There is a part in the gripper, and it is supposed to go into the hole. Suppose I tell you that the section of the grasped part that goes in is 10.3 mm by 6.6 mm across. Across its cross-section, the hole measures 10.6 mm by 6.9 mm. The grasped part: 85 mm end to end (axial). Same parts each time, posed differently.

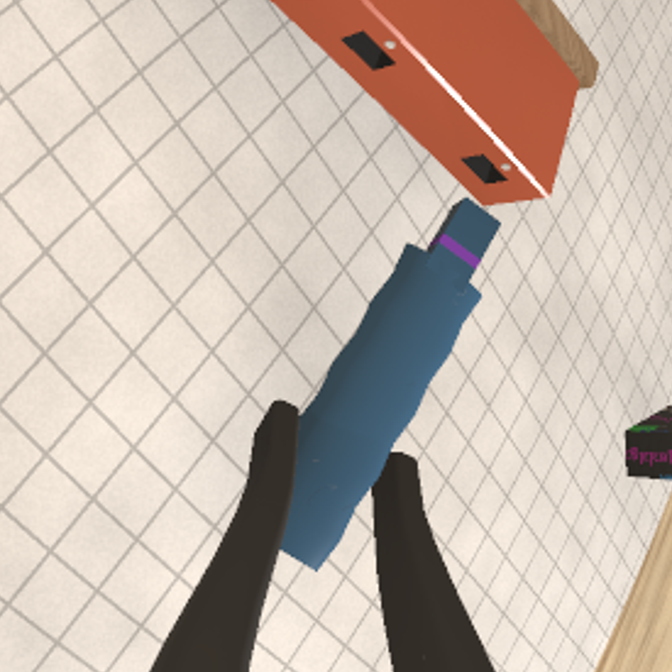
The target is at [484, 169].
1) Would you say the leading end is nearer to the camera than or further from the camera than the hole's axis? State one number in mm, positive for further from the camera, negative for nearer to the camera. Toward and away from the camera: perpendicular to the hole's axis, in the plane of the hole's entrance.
0.5
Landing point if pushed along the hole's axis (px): [490, 172]

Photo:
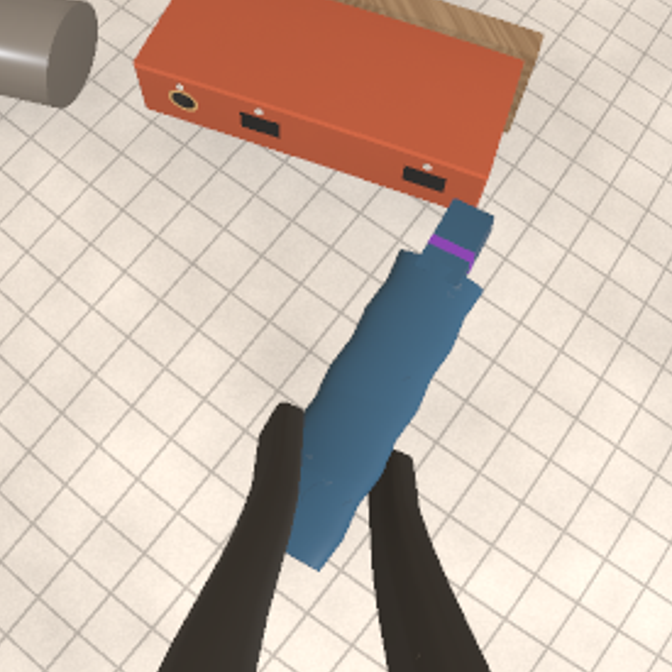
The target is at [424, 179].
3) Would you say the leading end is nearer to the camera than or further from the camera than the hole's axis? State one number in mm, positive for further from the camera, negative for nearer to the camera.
-7.2
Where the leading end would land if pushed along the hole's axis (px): [483, 183]

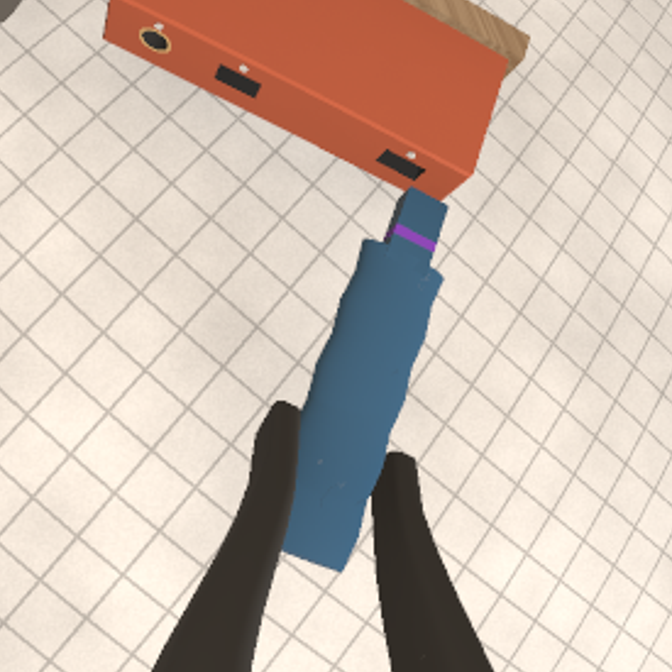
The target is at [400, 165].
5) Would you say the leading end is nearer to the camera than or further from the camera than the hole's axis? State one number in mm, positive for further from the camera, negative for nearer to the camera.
2.3
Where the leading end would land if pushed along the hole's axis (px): [430, 181]
